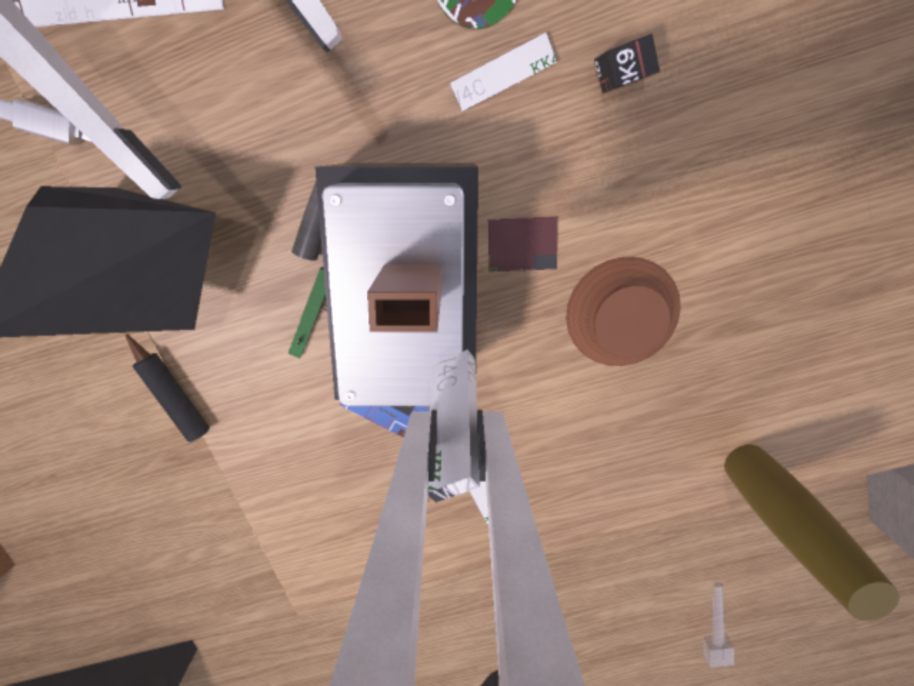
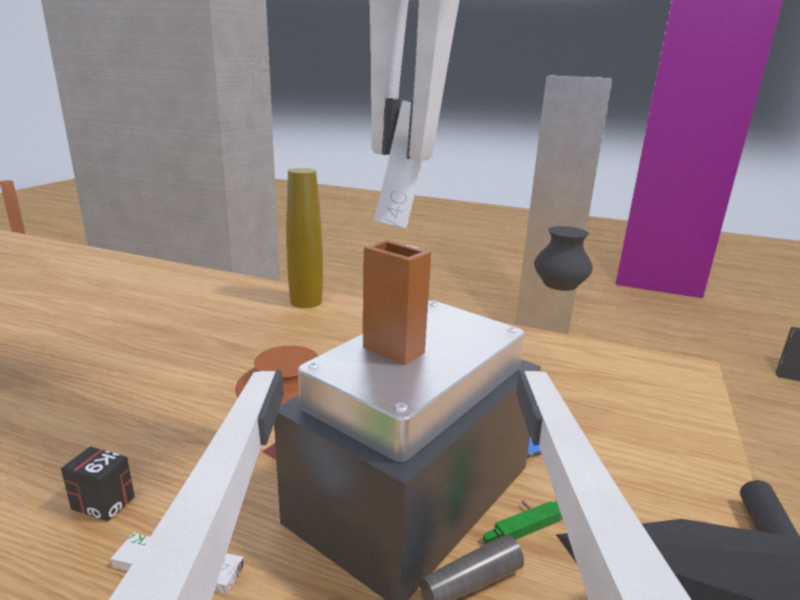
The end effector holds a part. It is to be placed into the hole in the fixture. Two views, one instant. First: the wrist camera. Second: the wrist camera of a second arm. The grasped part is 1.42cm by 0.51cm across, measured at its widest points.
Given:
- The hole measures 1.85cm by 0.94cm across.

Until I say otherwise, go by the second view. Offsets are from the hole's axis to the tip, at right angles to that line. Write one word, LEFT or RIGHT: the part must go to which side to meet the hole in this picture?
RIGHT
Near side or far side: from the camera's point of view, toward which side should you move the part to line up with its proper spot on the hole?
Near side
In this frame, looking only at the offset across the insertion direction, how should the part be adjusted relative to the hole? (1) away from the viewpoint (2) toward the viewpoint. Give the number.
2
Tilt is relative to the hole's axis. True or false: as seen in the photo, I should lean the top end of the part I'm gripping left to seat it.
True
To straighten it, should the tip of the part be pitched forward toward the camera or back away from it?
The tip should be pitched back away from the camera.
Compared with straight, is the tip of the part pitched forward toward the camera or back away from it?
The tip is pitched forward toward the camera.
